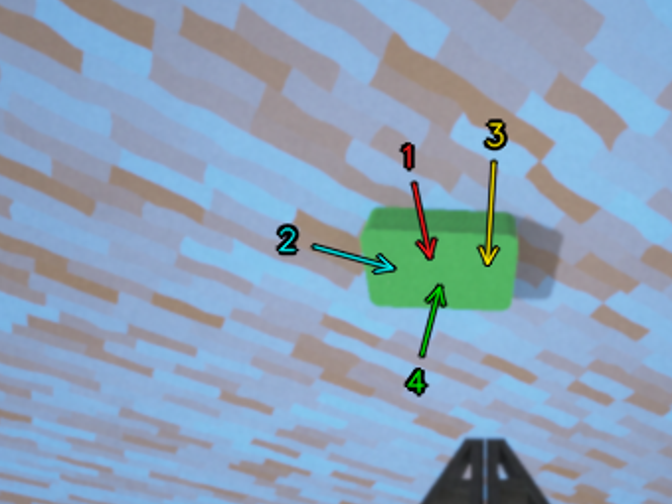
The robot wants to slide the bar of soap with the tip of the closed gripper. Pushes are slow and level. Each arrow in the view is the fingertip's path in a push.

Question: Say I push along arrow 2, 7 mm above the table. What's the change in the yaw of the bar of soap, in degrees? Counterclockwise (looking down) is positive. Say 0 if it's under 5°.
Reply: 9
